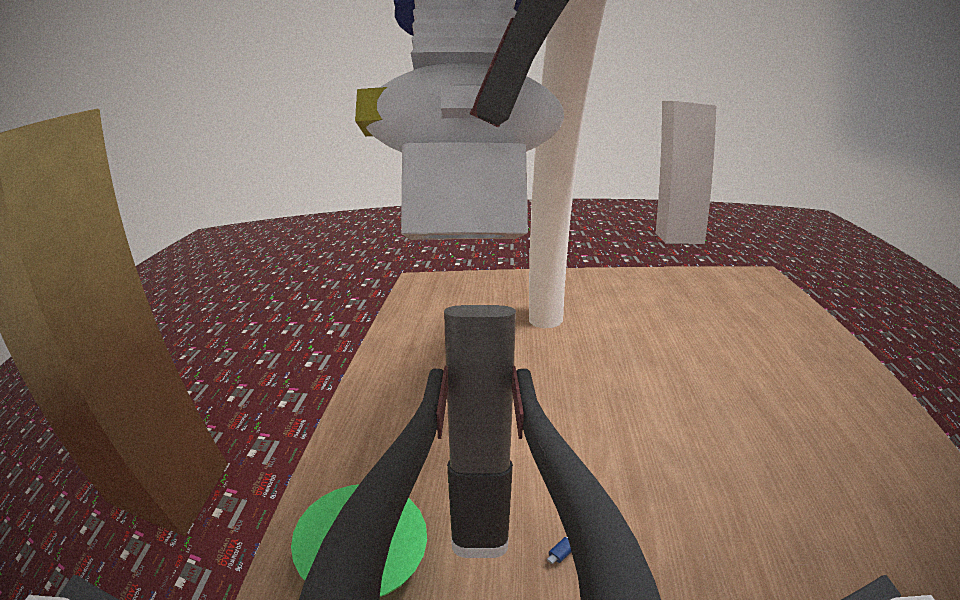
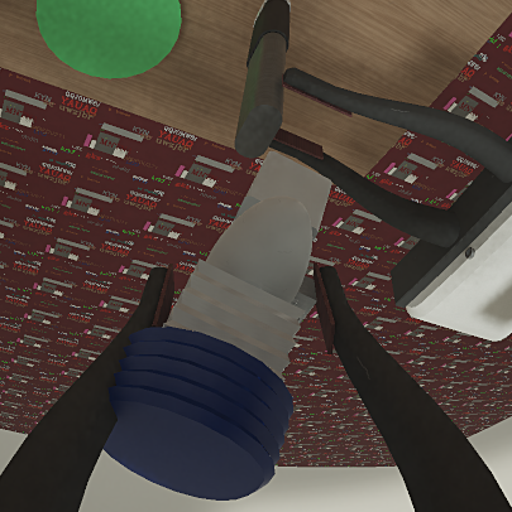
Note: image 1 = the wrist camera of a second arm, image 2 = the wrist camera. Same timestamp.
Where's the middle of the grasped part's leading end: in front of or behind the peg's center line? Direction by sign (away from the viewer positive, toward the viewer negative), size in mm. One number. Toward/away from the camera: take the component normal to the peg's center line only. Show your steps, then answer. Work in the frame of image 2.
Image 2: leading end at (280, 203), peg at (257, 132)
Image 1: leading end at (463, 236), peg at (479, 310)
Let g be the gap along the axis, d the offset away from image 2's camera, and s the offset to the right in image 2
s ≈ 8.6 mm
In image 2 it looks 19.4 mm out along the axis: 0.55 g + 0.83 d - 0.04 s = 19.4
In image 1 it looks 19.0 mm out along the axis: 0.95 g - 0.12 d - 0.3 s = 19.0
Solving: g = 23.7 mm, d = 8.1 mm
Answer: 8.1
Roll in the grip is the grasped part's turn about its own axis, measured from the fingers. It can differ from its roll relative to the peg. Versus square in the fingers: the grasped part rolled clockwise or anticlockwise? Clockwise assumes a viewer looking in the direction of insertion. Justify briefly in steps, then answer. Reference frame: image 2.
Across its leading end, its midline runs from (250, 187) to (310, 218)
Square in the fingers, that would run from (248, 197) to (313, 208)
So it's rolled about 21° clockwise
Answer: Clockwise
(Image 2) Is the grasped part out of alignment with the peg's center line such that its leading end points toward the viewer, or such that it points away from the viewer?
Away
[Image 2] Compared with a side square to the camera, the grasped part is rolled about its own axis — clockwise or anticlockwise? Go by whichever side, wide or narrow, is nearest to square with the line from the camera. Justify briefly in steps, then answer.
Across its leading end, its midline runs from (250, 187) to (310, 218)
Square to the camera, that would run from (249, 190) to (312, 215)
So it's rolled about 5° clockwise
Answer: Clockwise
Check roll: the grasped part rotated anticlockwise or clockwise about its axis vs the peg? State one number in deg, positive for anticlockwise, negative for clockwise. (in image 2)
4
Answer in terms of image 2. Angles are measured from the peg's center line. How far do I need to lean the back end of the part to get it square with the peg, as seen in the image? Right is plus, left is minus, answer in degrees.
12°
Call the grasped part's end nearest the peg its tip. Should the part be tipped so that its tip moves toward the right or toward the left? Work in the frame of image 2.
Its tip should move toward the left.
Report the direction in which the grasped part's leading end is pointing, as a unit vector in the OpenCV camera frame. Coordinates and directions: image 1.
[0.01, 1.00, 0.08]
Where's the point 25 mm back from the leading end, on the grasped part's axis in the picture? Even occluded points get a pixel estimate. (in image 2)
(257, 259)
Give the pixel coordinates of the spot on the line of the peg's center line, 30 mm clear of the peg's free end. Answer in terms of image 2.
(250, 193)
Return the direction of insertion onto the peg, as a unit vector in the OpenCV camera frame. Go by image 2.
[0.07, -0.62, 0.79]
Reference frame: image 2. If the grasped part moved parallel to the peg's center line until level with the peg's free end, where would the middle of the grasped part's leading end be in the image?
(283, 154)
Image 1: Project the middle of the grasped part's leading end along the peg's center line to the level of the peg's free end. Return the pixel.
(464, 323)
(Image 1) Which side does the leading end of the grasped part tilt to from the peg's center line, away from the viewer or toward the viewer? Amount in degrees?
Toward, 13 degrees
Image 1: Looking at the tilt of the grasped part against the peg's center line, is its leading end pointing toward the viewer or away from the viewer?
Toward
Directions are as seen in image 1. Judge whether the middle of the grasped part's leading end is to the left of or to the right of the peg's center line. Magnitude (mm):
Left, 4.3 mm
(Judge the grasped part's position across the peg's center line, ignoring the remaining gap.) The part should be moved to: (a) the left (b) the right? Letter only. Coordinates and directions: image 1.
b
